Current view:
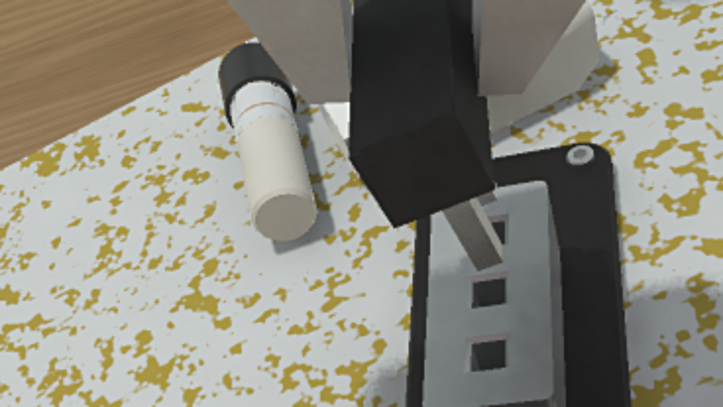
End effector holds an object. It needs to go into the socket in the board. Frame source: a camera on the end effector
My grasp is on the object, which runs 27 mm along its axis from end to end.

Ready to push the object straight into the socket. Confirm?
Not yet. Swing the object's rear end 10° right and 4° to the near side, pivoting on its bottom. Twist it 5° clockwise, as seen from its rear end. Shift the object 3 mm left and 1 mm to the near side. Then guide it straight in.

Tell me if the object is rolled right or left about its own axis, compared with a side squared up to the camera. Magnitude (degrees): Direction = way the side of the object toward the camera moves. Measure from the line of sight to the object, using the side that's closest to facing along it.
15° left
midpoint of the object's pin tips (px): (484, 196)
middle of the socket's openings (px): (487, 289)
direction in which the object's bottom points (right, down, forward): [0.46, 0.50, 0.73]
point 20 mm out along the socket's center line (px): (460, 194)
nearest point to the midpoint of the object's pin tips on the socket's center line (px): (464, 207)
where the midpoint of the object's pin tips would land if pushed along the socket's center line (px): (506, 279)
